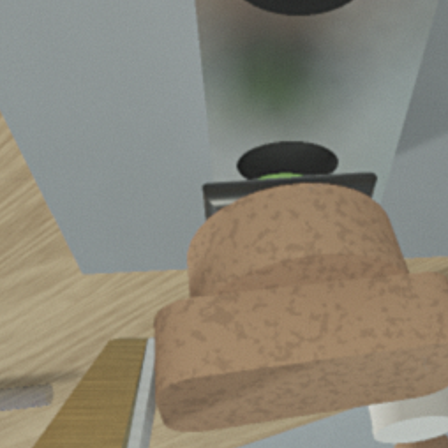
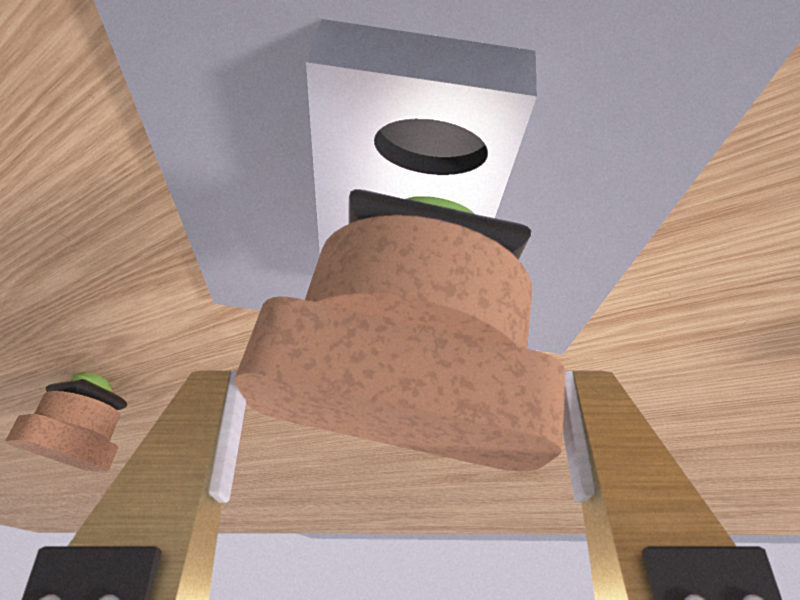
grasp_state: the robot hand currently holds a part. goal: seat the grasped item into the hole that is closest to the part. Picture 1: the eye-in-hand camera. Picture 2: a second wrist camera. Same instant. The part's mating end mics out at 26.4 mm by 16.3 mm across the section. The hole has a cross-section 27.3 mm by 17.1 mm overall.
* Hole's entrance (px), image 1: [288, 165]
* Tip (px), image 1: [279, 191]
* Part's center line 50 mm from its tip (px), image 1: [320, 385]
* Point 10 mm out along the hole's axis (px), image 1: [291, 193]
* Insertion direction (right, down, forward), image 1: [-0.12, -0.82, 0.56]
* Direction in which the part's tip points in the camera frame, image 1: [-0.19, -0.79, 0.58]
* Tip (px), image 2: [438, 213]
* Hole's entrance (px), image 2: [430, 148]
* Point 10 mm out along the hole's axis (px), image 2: [427, 179]
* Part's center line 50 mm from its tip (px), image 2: [394, 422]
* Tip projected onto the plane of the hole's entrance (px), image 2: [442, 169]
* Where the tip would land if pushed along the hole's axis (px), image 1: [274, 149]

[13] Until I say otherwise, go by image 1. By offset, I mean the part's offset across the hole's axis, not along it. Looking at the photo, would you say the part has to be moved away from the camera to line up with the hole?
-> Yes

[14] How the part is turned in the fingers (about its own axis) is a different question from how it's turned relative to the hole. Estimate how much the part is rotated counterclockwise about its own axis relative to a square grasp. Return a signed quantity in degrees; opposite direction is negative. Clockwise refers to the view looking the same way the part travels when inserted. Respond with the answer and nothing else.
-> -6

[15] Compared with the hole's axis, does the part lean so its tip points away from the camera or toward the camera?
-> Away

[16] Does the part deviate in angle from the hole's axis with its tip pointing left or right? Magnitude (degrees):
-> Left, 5°

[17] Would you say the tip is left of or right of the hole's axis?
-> Left

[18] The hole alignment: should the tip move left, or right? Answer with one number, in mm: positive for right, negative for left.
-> +3.0

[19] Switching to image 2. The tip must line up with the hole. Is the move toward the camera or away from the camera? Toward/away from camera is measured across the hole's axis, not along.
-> Toward

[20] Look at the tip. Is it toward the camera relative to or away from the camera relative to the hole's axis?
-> Away
